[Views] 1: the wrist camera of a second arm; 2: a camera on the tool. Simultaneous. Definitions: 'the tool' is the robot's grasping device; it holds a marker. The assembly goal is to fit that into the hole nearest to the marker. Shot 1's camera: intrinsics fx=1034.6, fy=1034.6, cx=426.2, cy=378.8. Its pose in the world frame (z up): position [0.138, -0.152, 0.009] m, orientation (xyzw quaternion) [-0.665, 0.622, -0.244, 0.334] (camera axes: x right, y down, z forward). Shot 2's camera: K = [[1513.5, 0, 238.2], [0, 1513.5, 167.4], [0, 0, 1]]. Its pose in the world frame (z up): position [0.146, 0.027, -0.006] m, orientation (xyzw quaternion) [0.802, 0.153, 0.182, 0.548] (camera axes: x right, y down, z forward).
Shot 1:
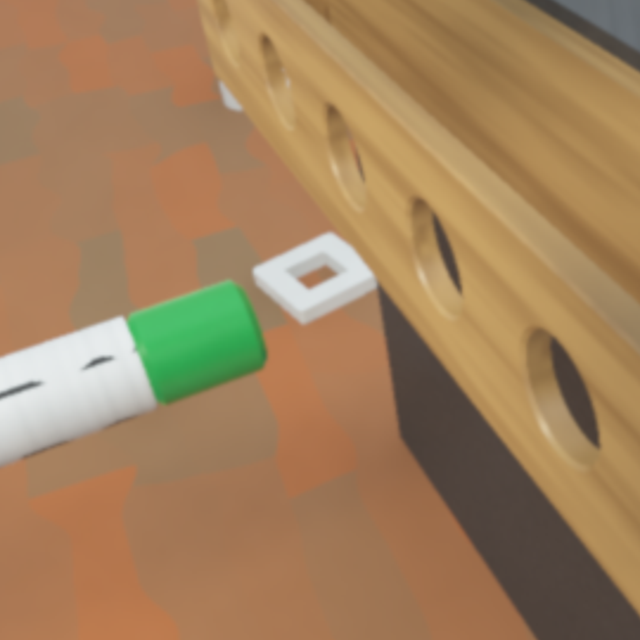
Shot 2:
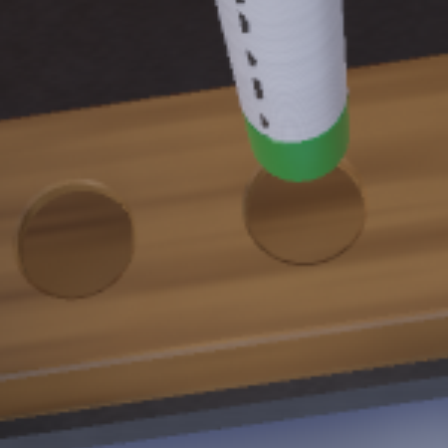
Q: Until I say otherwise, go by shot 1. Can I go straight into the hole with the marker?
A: Yes. It's lined up and straight, so push it straight in.
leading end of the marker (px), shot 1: (253, 322)
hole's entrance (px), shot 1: (433, 258)
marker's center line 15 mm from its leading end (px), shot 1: (133, 365)
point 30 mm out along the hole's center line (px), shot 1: (207, 337)
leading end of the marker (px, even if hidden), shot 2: (299, 137)
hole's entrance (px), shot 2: (304, 204)
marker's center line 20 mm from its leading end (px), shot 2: (290, 70)
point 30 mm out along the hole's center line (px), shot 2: (293, 124)
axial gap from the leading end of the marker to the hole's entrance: 24.2 mm
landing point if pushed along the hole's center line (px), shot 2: (308, 200)
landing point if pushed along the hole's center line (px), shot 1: (431, 260)
